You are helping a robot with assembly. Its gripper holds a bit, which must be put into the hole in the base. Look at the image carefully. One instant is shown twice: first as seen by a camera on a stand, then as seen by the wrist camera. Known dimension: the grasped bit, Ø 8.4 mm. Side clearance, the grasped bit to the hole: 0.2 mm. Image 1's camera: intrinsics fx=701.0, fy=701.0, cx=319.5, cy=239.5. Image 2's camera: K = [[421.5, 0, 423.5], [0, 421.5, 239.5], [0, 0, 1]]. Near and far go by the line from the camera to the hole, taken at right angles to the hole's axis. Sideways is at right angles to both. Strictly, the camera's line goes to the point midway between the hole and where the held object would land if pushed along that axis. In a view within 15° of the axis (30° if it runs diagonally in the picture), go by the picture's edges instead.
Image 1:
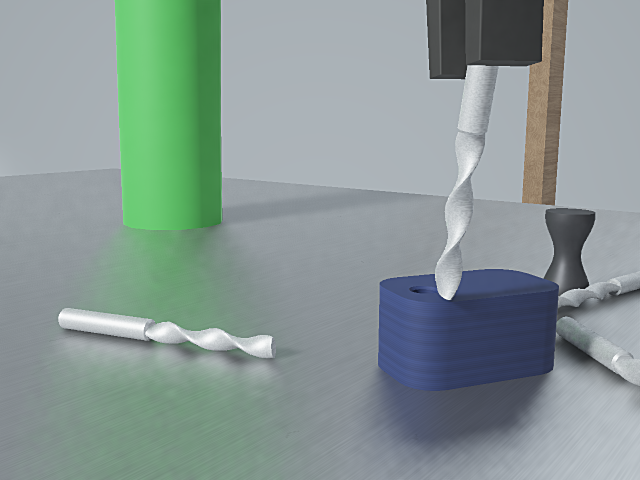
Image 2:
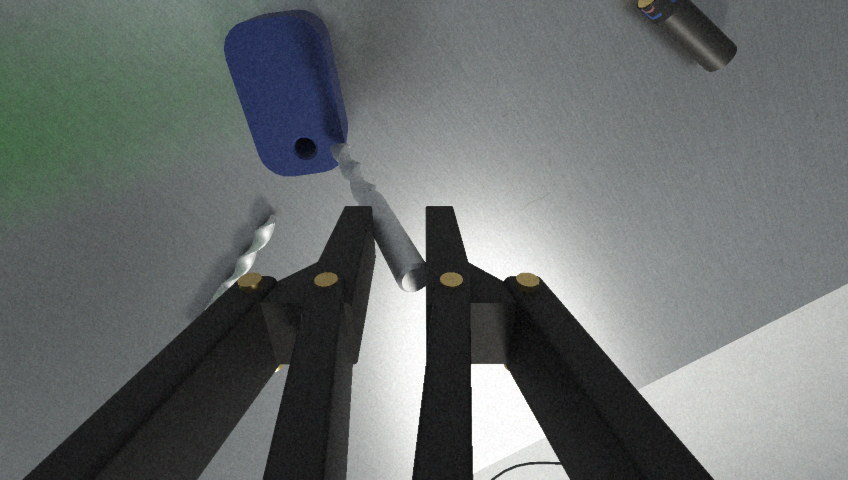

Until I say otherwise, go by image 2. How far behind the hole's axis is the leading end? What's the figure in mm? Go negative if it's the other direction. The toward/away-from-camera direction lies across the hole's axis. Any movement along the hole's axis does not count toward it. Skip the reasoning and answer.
-6
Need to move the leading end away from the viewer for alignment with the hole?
Yes
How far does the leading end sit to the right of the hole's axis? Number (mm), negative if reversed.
+13
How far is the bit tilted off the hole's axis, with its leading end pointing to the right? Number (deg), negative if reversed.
-12.8
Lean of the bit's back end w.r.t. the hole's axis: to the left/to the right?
Right
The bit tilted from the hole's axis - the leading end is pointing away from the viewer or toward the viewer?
Away
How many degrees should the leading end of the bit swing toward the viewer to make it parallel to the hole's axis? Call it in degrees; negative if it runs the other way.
+5.5
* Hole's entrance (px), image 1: [424, 289]
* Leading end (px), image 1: [444, 293]
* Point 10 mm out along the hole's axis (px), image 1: [425, 260]
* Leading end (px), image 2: [339, 147]
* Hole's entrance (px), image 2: [305, 148]
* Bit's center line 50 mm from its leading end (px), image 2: [368, 198]
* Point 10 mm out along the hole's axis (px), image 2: [301, 157]
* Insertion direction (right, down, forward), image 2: [-0.11, -0.54, 0.84]
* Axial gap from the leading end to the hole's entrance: 2 mm
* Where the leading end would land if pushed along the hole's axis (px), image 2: [340, 145]
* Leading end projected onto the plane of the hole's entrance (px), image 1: [444, 300]
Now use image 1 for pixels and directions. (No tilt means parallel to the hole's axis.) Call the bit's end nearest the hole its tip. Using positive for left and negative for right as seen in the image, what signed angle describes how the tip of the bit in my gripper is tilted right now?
6.3°
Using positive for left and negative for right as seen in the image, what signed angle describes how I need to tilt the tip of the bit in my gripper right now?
-6.3°
